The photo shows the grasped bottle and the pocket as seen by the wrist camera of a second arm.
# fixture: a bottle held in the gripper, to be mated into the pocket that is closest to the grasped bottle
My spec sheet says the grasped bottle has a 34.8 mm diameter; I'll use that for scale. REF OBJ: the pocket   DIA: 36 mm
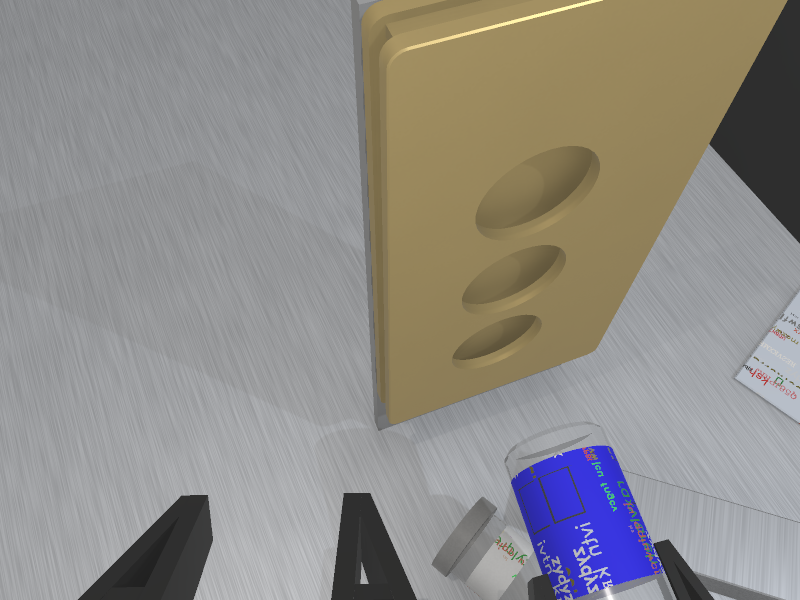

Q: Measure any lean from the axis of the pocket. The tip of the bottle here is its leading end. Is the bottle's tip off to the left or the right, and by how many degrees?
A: The right, 6.1°
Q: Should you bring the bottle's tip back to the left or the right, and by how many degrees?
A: The left, 6.1°
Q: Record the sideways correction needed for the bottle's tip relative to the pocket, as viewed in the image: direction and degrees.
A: Left, 6.1°
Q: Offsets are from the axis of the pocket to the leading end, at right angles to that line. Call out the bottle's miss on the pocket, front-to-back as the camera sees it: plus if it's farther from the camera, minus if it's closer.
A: -3.1 mm
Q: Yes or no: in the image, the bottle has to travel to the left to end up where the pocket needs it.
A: Yes
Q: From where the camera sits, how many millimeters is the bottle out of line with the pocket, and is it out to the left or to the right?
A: 1.4 mm, to the right
